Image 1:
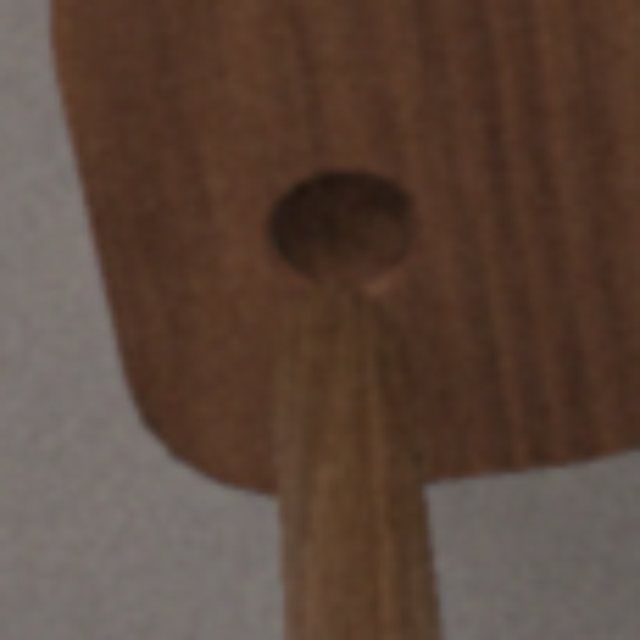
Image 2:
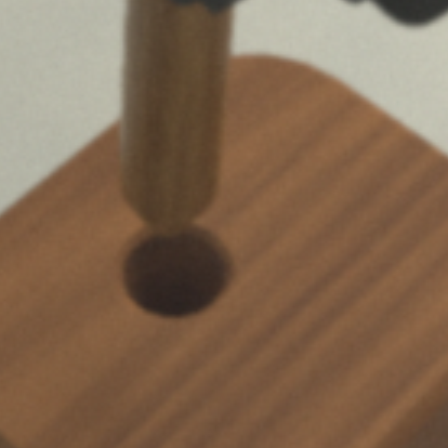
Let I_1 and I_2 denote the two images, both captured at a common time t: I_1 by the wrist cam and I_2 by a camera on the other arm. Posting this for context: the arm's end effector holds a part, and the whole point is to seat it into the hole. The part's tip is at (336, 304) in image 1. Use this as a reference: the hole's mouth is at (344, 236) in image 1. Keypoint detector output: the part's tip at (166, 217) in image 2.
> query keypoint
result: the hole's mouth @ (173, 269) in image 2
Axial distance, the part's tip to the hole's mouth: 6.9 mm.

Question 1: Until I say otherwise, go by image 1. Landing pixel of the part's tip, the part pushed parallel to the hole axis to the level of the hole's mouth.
(332, 237)
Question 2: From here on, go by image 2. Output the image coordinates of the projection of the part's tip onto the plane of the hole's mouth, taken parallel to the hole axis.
(167, 265)
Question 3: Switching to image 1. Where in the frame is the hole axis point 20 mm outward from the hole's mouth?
(355, 442)
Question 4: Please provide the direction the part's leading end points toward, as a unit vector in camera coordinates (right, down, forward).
[-0.05, -0.44, 0.90]
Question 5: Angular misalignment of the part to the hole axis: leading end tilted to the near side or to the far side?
Far side
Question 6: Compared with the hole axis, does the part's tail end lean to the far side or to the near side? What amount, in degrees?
3° to the near side
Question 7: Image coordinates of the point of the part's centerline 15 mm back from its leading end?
(348, 456)
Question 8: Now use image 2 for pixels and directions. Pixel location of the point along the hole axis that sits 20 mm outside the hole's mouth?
(171, 125)
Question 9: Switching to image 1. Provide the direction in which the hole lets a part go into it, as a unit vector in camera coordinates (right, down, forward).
[-0.04, -0.48, 0.87]
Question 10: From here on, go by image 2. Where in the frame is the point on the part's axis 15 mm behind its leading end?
(174, 103)
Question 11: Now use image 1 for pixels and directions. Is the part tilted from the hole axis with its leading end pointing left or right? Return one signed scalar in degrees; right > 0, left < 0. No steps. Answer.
-1
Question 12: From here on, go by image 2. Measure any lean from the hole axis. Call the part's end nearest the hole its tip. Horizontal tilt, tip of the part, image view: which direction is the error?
Left
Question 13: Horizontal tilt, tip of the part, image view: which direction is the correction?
Right
